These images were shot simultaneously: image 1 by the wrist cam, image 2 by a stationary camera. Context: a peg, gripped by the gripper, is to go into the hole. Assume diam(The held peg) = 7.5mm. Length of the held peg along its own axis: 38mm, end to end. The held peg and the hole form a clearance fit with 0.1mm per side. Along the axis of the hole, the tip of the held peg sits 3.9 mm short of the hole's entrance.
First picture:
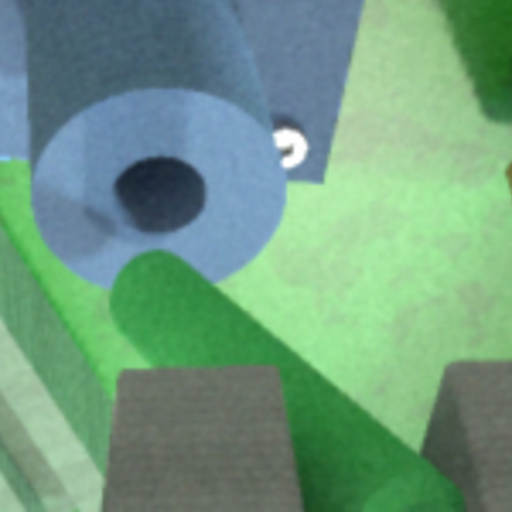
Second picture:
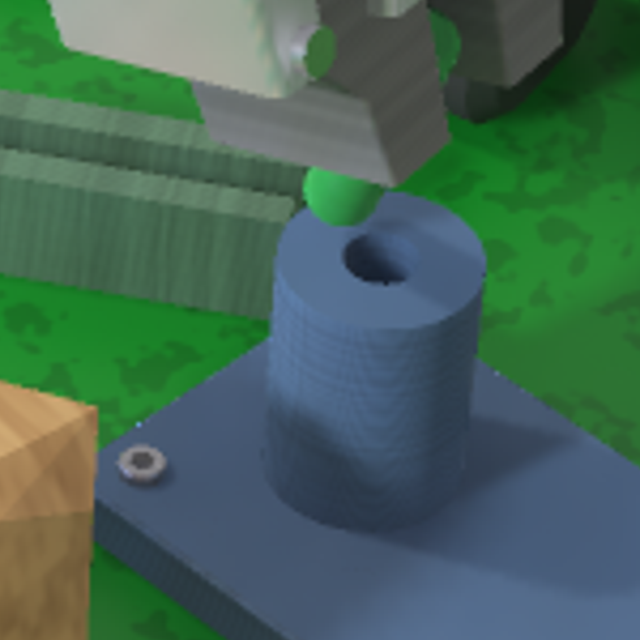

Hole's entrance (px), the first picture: [159, 195]
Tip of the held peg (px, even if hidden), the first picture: [149, 293]
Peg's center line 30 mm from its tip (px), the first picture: [343, 476]
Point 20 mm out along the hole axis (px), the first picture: [191, 400]
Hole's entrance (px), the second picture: [381, 258]
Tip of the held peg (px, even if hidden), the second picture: [339, 195]
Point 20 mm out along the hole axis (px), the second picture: [396, 98]
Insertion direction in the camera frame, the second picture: [-0.07, 0.83, 0.56]
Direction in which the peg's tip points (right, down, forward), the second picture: [-0.21, 0.47, 0.86]
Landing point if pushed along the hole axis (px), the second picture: [336, 225]
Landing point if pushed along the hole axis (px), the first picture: [144, 257]

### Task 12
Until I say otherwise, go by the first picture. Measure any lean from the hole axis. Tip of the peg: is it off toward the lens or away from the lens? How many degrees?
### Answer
Away from the lens, 21°

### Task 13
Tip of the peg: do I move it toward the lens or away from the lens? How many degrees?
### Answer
Toward the lens, 21°

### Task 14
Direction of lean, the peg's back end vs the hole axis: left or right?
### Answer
Right

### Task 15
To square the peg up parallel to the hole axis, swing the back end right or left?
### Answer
Left

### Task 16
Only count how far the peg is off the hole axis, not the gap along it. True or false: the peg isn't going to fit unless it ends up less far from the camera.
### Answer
True

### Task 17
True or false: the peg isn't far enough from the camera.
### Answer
False
